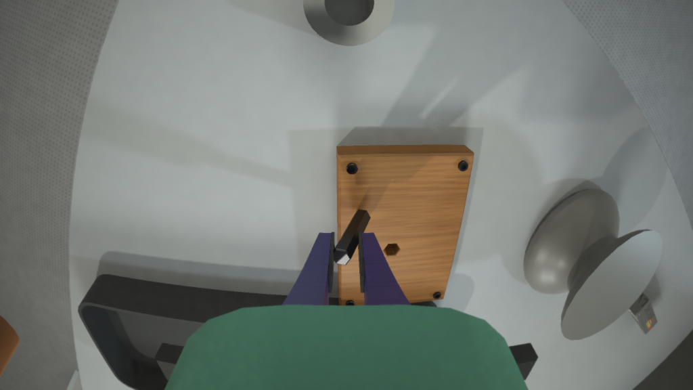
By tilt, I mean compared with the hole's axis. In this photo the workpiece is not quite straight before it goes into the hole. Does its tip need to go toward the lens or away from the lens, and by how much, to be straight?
Toward the lens, 10.6°

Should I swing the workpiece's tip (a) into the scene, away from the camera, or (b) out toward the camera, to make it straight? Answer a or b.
b

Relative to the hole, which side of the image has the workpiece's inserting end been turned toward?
Right

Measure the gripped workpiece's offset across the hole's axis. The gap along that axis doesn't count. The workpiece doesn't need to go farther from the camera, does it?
Yes, it does.

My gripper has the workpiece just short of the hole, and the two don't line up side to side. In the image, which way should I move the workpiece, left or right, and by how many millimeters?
Right, 8.3 mm
